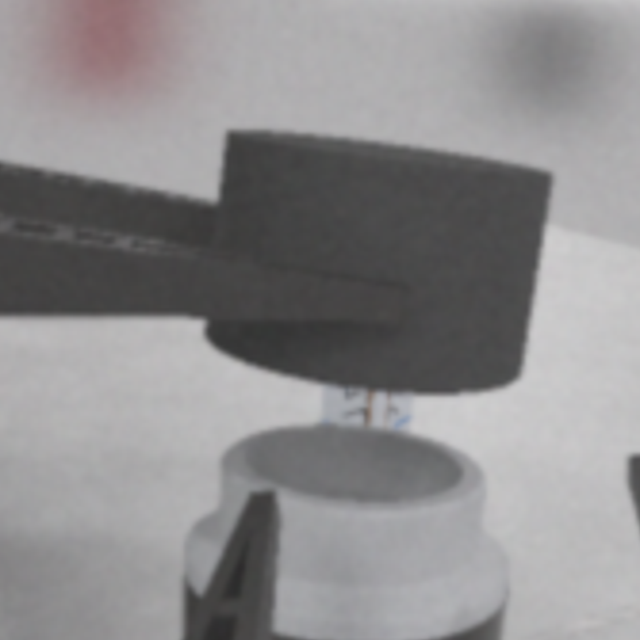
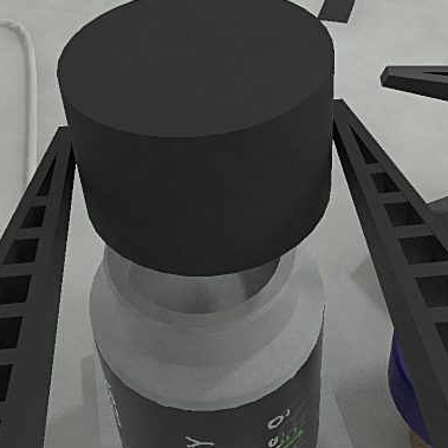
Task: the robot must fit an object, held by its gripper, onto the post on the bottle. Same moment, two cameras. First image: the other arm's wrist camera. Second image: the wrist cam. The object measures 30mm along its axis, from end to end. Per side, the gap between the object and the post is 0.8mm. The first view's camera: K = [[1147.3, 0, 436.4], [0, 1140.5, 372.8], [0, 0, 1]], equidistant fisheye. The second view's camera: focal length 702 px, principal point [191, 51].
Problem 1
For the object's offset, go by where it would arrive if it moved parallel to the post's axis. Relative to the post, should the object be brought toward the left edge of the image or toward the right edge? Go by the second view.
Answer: It should be brought toward the left edge.
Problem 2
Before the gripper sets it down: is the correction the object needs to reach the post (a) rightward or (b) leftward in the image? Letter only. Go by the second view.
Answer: b
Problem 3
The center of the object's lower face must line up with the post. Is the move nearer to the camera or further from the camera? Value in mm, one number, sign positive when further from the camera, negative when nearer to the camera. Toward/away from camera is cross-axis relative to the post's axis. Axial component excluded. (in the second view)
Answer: 0.4
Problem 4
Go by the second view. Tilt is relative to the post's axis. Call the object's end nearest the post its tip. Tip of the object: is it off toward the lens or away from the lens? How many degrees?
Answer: Toward the lens, 3°
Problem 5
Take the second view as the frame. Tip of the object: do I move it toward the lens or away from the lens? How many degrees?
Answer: Away from the lens, 3°
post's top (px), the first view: [354, 462]
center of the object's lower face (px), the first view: [363, 350]
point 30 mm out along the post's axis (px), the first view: [370, 275]
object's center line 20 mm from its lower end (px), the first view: [380, 219]
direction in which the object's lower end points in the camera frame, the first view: [-0.14, 0.96, 0.23]
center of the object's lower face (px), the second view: [207, 180]
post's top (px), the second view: [200, 243]
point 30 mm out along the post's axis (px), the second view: [189, 137]
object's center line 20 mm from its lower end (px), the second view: [199, 98]
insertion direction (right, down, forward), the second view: [0.08, 0.82, 0.56]
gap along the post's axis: 18.9 mm
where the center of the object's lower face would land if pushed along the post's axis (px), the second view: [212, 243]
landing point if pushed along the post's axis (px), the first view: [353, 467]
